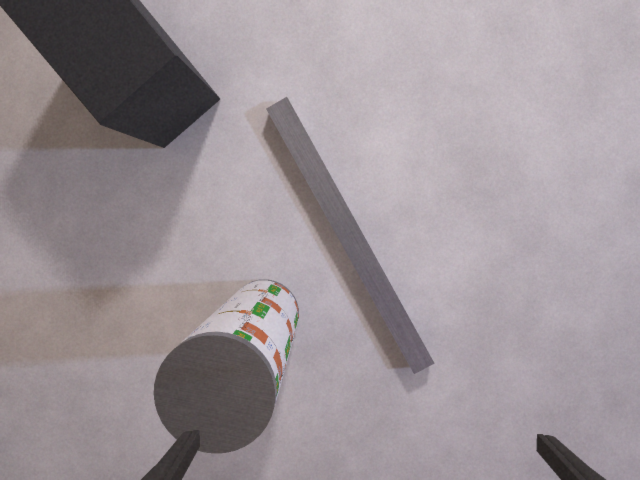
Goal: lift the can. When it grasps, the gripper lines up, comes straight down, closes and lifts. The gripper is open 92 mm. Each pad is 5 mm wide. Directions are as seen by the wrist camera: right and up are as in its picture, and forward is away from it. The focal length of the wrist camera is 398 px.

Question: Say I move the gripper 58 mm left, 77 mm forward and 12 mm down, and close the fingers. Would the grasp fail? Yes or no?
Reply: No

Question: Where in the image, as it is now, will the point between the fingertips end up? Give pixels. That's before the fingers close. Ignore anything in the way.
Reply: [223, 383]

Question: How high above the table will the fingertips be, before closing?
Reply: 120 mm
